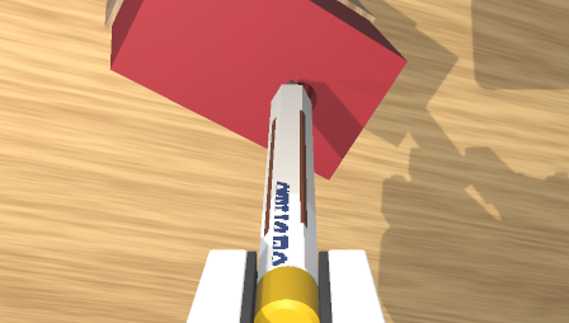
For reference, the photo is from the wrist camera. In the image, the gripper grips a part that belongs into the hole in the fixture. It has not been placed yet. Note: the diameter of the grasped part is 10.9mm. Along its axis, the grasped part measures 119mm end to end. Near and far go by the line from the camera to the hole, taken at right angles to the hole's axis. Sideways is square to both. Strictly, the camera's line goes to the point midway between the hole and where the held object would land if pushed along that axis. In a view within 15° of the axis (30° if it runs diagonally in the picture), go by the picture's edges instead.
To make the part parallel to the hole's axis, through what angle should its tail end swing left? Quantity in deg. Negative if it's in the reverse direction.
-9
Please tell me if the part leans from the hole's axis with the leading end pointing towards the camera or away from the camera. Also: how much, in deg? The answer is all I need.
5° away
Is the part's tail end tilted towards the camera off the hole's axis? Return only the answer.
yes
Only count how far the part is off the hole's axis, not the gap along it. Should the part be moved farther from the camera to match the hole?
Yes
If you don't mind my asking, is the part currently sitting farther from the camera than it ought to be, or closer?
closer
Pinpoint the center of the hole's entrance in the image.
(298, 100)
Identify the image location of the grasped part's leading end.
(291, 81)
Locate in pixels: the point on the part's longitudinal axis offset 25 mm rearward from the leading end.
(291, 113)
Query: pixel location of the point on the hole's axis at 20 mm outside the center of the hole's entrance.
(311, 125)
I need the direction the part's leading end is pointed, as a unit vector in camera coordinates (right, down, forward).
[0.00, -0.57, 0.82]
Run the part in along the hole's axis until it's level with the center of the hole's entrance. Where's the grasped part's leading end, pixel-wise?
(286, 71)
